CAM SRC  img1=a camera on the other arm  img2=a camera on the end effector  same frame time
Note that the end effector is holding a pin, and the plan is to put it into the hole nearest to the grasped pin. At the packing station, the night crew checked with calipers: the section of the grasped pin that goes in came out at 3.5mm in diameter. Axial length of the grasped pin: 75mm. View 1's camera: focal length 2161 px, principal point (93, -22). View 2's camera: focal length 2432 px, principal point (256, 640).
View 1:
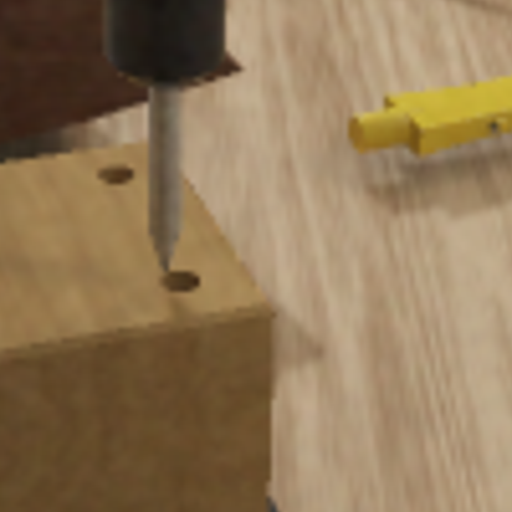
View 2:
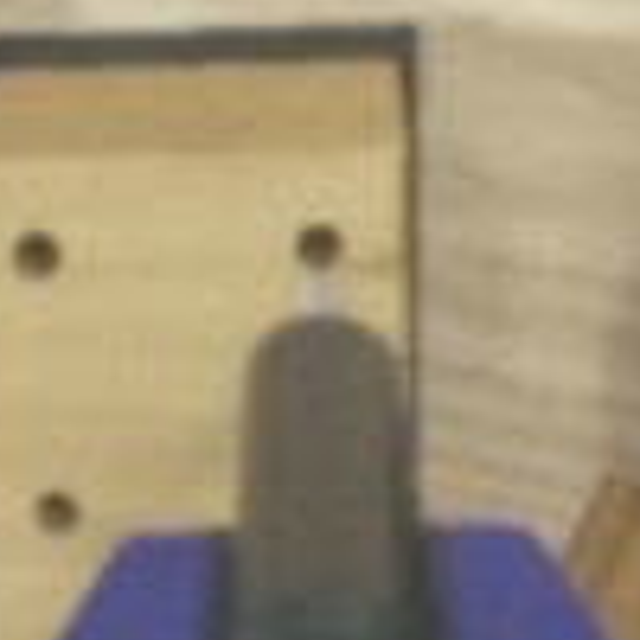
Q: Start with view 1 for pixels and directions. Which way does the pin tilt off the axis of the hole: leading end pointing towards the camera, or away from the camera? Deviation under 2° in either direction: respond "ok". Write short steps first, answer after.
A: Leading end at (164, 272)
30 mm back along its center line: (165, 26)
If it were straight, that would be at (165, 26)
The difference has a component of 0.0 px away from the camera
At about 4.31 px/mm, that's 0.0 / 4.31 = 0.0 mm
Its tail end leans asin(0.0 / 30) = 0° that way
Answer: ok
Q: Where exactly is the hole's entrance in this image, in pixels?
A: (180, 281)
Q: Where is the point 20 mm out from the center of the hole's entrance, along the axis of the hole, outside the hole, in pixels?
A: (181, 121)
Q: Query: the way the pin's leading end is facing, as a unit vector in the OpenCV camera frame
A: [0.01, 0.90, 0.43]
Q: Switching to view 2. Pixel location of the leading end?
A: (320, 274)
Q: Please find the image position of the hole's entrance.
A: (319, 247)
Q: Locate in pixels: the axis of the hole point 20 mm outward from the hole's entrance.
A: (321, 329)
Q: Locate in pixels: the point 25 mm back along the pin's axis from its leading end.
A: (322, 382)
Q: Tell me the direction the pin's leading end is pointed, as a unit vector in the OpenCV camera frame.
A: [0.02, -0.46, 0.89]
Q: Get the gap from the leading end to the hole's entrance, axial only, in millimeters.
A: 1.5
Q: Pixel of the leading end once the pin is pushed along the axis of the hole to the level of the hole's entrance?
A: (320, 268)
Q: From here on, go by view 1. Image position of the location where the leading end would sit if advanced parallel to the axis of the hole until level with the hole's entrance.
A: (164, 284)
